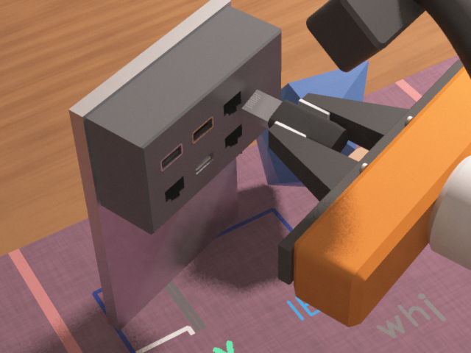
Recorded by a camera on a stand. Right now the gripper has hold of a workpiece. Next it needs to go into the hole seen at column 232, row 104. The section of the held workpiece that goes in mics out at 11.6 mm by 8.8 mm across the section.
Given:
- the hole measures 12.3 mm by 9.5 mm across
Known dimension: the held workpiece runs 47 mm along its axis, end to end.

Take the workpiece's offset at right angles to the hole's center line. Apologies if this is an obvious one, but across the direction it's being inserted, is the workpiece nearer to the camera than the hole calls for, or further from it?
further

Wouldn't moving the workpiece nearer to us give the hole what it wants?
Yes

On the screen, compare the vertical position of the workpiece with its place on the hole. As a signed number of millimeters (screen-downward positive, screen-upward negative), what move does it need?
+3.9 mm

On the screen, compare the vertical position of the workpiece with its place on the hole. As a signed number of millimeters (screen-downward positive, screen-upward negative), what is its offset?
-3.9 mm

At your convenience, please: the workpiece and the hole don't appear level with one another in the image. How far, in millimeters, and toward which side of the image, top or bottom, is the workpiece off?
Toward the top, 3.9 mm

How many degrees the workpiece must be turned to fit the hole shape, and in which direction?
16.2° clockwise

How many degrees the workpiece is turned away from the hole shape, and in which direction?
16.2° counterclockwise

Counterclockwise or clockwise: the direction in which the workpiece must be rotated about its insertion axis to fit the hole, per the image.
clockwise
